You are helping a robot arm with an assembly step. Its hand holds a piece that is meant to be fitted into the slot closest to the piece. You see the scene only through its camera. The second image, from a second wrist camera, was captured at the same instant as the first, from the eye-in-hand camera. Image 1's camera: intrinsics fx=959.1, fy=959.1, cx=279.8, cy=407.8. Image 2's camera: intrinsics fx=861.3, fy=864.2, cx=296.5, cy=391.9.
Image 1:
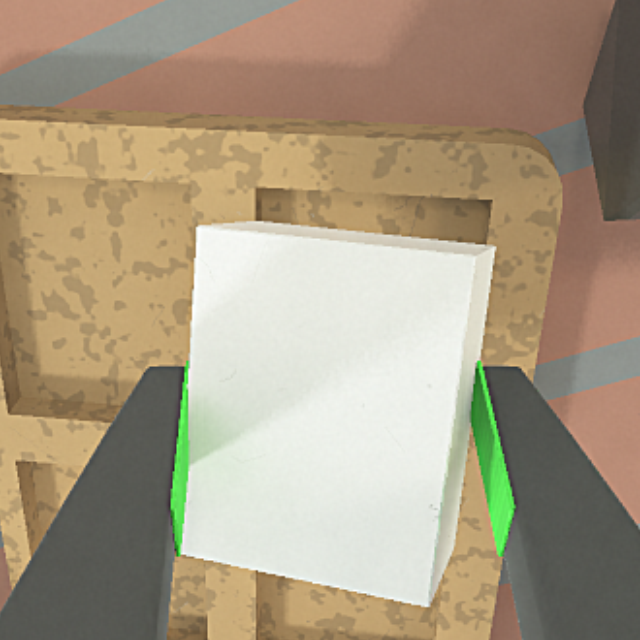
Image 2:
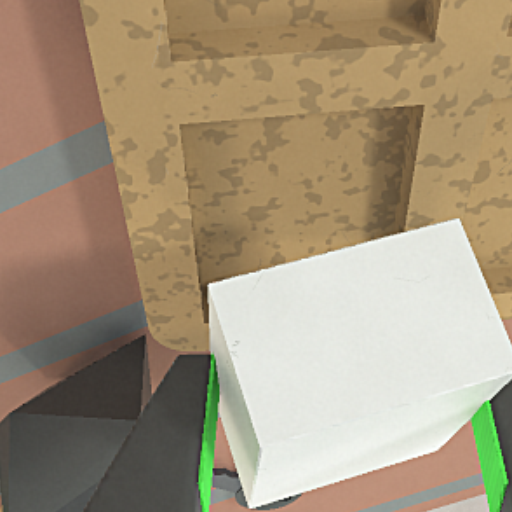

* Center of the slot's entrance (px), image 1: x=363, y=327
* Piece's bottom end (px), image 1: x=355, y=384
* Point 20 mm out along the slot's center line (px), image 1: x=355, y=384
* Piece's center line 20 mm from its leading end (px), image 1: x=321, y=411
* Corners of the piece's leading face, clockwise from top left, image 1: x=256, y=220, x=495, y=245, x=454, y=547, x=234, y=504
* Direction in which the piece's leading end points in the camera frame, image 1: [0.31, -0.21, 0.93]
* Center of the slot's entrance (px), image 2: x=301, y=227
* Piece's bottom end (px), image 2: x=317, y=313
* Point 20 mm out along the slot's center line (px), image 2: x=318, y=314
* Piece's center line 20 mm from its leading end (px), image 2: x=357, y=426
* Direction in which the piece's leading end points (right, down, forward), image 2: [-0.31, -0.92, 0.25]
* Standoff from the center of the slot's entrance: 20.0 mm
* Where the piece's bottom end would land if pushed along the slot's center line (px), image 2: x=301, y=226
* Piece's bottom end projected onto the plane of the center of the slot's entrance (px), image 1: x=363, y=328
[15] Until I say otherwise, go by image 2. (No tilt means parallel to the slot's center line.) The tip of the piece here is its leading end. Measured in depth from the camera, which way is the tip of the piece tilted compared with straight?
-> Toward the camera
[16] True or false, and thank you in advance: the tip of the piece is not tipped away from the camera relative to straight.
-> True
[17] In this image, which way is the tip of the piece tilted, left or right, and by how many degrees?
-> Left, 8 degrees
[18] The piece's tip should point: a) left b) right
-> b
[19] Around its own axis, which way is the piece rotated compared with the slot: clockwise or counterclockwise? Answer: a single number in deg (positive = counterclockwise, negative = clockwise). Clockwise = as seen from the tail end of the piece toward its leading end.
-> 0
